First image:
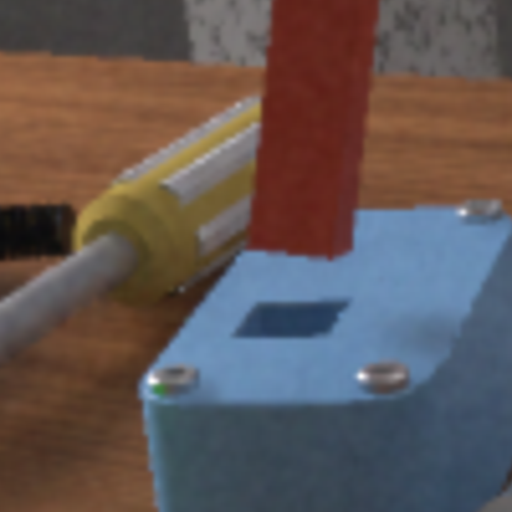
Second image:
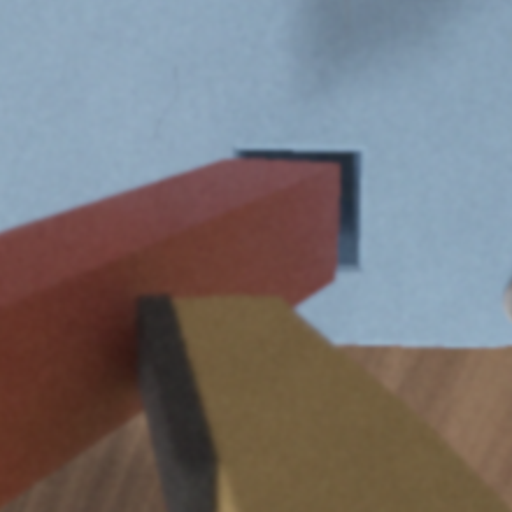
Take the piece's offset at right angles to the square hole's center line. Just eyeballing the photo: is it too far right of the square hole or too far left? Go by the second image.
It's too far left.

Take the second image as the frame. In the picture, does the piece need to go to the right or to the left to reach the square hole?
It needs to go to the right.

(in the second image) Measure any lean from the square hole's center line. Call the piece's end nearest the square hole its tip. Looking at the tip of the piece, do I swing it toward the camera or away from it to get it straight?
Toward

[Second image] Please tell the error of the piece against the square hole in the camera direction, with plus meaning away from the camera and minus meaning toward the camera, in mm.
-1.5 mm

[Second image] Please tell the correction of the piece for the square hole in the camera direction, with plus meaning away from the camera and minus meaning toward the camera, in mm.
+1.5 mm

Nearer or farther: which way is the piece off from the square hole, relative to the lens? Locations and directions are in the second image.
Nearer

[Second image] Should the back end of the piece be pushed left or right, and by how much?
Right, 14°

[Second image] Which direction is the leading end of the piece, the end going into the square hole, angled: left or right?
right
